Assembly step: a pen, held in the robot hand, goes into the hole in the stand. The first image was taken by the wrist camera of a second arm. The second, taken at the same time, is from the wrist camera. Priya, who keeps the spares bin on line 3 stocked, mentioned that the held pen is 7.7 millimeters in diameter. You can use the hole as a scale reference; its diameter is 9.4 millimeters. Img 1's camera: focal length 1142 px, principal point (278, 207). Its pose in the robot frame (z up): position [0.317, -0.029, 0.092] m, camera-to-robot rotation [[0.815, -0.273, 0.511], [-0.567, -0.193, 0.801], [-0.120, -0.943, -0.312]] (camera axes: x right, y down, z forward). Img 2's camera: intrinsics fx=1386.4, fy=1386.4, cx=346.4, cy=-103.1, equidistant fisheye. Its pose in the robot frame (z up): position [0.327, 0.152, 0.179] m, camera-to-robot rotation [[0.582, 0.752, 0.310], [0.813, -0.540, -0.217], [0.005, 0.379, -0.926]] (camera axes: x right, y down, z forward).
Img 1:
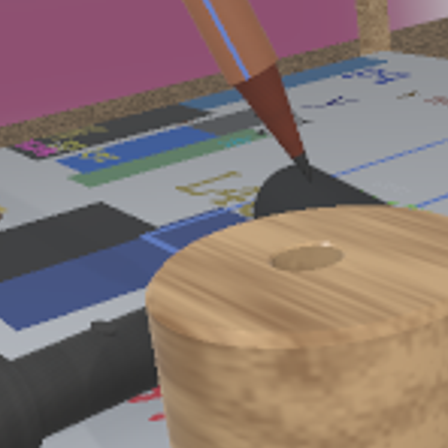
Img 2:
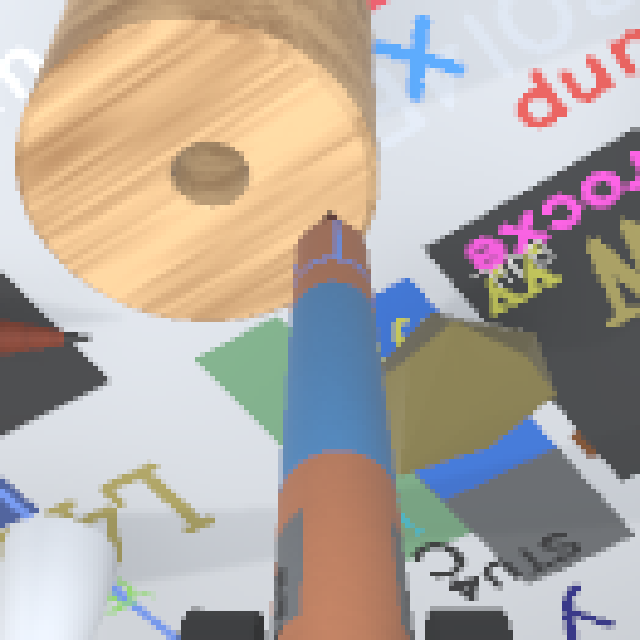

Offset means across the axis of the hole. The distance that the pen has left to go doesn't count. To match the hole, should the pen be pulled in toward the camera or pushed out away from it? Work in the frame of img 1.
Pulled in

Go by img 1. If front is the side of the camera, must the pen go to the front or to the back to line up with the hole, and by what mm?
To the front, 14.4 mm.

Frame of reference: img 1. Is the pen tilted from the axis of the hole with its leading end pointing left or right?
Right

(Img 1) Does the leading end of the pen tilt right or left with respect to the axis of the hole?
Right

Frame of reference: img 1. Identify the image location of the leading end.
(311, 180)

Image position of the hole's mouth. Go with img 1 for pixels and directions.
(307, 256)

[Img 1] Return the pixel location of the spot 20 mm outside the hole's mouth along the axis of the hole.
(288, 105)

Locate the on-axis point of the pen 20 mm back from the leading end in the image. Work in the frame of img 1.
(243, 53)

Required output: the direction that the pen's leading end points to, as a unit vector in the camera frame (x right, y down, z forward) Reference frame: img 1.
[0.46, 0.85, 0.26]

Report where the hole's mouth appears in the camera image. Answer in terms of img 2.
(210, 176)

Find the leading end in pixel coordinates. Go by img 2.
(330, 213)

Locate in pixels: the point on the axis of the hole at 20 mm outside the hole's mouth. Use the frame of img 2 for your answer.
(196, 278)

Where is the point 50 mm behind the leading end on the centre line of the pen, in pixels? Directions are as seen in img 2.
(334, 365)

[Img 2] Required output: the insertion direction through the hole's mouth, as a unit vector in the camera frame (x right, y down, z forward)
[0.00, -0.38, 0.93]

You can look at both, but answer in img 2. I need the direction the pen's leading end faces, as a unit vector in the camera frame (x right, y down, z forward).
[-0.02, -0.03, 1.00]

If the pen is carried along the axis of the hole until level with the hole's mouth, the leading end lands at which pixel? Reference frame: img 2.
(330, 186)

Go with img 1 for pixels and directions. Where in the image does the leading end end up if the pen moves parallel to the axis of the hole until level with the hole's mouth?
(316, 218)
